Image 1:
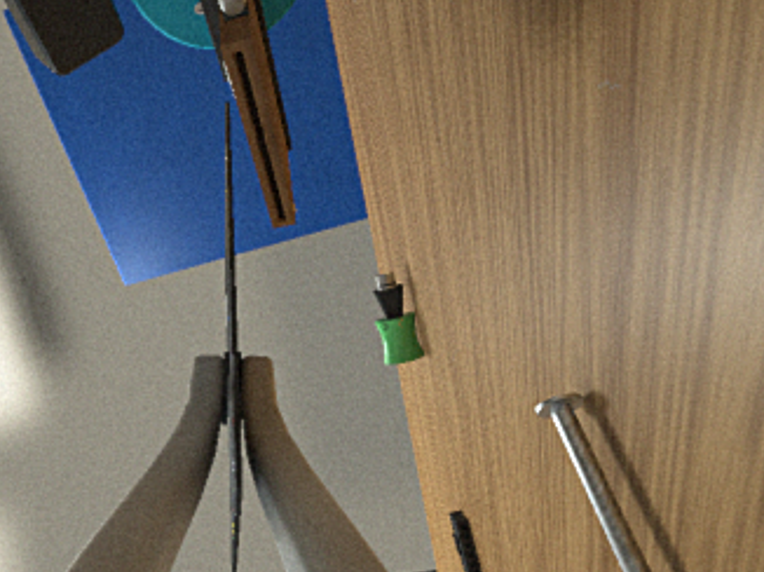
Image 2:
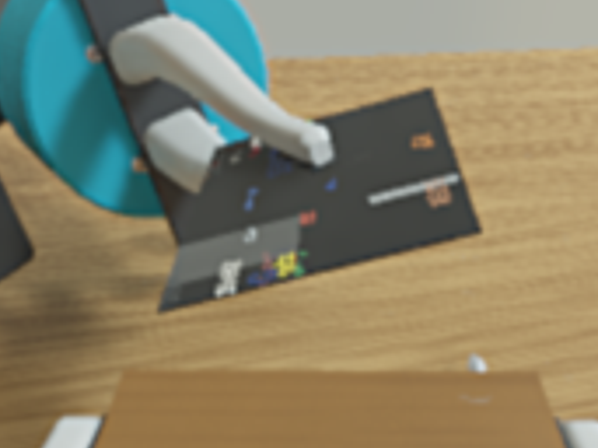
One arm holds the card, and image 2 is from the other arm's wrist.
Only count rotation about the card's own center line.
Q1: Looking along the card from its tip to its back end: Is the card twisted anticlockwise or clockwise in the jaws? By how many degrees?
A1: 0.2° anticlockwise

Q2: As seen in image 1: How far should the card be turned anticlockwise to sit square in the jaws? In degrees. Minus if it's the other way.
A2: 0.2
